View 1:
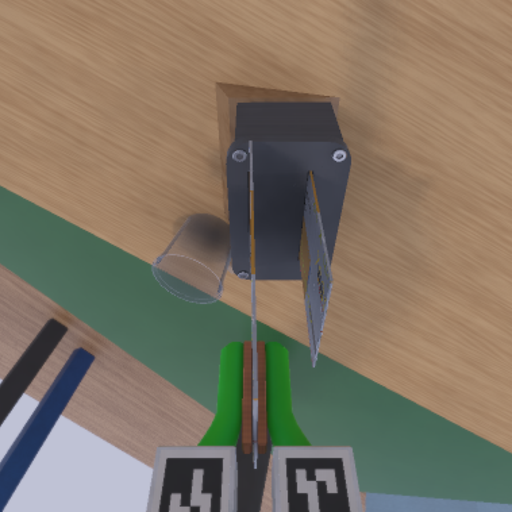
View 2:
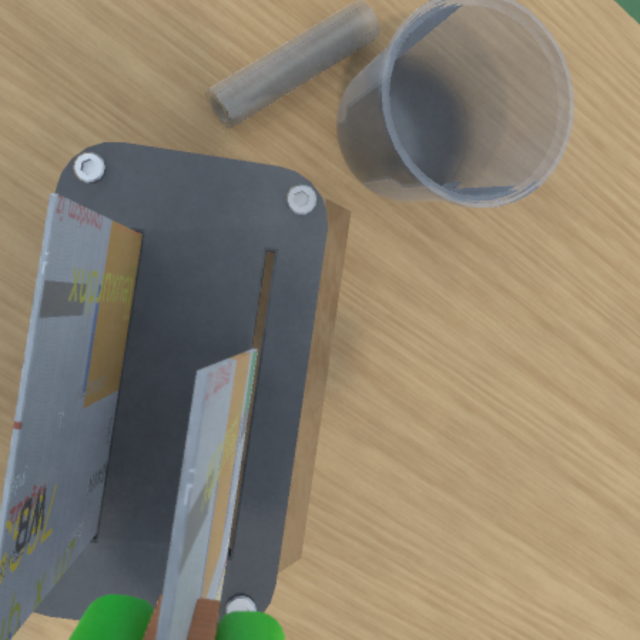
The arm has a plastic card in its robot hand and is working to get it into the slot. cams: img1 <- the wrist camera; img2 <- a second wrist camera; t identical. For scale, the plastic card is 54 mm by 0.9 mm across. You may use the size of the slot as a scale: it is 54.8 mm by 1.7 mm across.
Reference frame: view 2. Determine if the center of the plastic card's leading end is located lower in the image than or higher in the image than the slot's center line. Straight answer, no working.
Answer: Lower
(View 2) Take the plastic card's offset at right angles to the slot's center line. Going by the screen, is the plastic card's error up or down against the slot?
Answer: The error is down on the screen.
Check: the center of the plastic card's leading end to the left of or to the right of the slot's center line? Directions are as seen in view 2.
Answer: Left
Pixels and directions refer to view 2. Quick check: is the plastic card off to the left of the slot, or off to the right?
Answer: It's off to the left.
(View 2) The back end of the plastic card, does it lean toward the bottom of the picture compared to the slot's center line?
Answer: No
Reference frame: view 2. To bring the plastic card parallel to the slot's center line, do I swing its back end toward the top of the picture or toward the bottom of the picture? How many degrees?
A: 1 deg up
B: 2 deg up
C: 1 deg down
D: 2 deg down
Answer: D
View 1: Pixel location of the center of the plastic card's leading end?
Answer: [251, 194]
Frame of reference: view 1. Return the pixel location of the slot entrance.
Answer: [251, 221]
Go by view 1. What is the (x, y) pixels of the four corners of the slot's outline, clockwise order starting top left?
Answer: [248, 173], [252, 173], [253, 260], [249, 260]
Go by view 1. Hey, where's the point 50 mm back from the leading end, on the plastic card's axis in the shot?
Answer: [253, 305]
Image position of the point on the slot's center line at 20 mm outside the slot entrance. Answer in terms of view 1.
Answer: [251, 257]
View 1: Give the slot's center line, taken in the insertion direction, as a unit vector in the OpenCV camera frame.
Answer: [-0.01, -0.64, 0.77]
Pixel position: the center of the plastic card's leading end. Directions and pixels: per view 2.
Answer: [232, 502]
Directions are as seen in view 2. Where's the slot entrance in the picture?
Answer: [248, 402]
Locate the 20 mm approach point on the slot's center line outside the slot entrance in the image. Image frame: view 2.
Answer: [242, 419]
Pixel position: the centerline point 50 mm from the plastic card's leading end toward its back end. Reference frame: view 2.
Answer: [200, 596]
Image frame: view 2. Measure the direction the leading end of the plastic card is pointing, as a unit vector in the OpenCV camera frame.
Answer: [-0.05, 0.07, 1.00]
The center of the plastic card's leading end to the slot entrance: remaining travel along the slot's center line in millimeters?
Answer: 2.0 mm
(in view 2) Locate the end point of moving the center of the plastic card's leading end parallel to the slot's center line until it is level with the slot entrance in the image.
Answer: [233, 500]
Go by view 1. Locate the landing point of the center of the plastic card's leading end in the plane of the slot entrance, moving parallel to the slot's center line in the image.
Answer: [251, 191]
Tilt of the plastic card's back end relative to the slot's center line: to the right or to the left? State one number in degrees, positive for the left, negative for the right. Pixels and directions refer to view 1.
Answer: -1
